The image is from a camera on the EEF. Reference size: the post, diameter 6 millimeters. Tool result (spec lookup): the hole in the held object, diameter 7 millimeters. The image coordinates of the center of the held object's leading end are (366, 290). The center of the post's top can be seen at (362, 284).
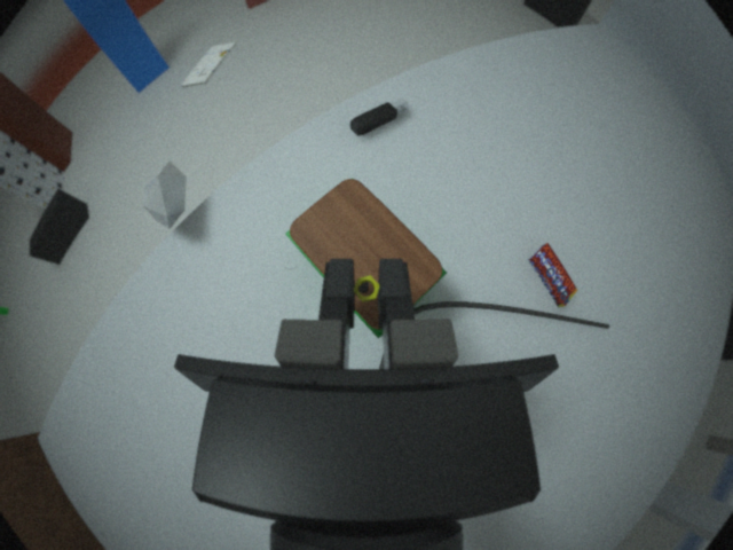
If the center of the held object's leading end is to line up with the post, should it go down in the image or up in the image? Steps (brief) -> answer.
Lower end at (366, 290), post at (362, 284)
Gap along the axis ≈ 11.6 mm
Pushed straight on, it lands at (366, 292)
Its miss has a component of 8.6 px down in the image
Scale that way ≈ 2.1 px/mm
Offset = 8.6 / 2.1 = 4.1 mm
=> up
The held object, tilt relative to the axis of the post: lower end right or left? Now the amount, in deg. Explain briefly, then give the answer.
Lower end at (366, 290)
10 mm back along its center line: (366, 286)
If it were straight, that would be at (366, 287)
The difference has a component of 0.1 px right
At about 2.55 px/mm, that's 0.1 / 2.55 = 0.0 mm
Its upper end leans asin(0.0 / 10) = 0° that way
=> 0°
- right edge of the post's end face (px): (368, 284)
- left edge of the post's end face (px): (356, 284)
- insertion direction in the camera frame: [0.00, 0.17, 0.98]
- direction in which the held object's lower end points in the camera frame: [0.00, 0.21, 0.98]
